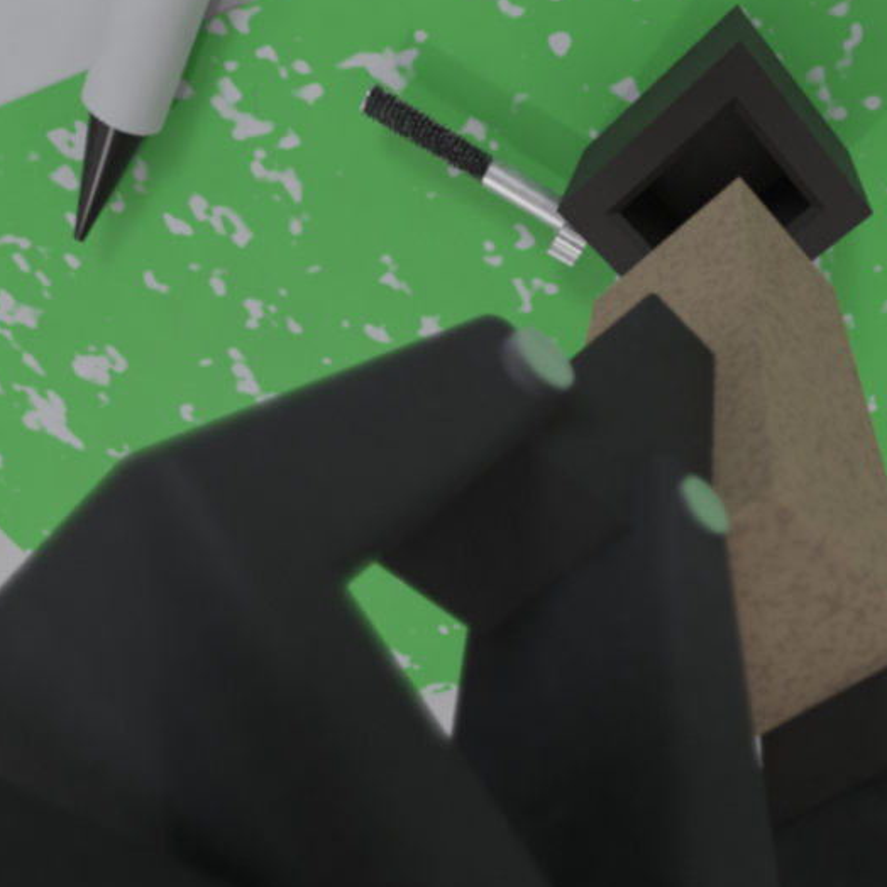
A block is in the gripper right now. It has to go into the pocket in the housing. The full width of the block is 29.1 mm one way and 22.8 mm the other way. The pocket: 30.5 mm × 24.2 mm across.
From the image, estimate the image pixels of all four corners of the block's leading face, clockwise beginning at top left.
(594, 300), (739, 176), (834, 288), (692, 395)
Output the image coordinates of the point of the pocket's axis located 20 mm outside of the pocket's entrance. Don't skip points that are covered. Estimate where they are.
(714, 249)
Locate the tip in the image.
(714, 294)
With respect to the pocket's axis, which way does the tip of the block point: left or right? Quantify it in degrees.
left, 1.4°
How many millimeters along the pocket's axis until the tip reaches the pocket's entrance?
48 mm
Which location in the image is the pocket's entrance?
(715, 212)
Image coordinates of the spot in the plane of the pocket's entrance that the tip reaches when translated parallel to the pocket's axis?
(716, 193)
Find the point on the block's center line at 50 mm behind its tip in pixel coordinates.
(721, 495)
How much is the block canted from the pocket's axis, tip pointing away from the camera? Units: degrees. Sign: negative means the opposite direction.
-1.5
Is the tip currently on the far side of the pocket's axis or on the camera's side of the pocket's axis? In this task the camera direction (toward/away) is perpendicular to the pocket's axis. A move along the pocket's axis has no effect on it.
camera's side
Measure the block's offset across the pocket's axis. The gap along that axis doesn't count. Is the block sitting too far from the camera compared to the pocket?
No
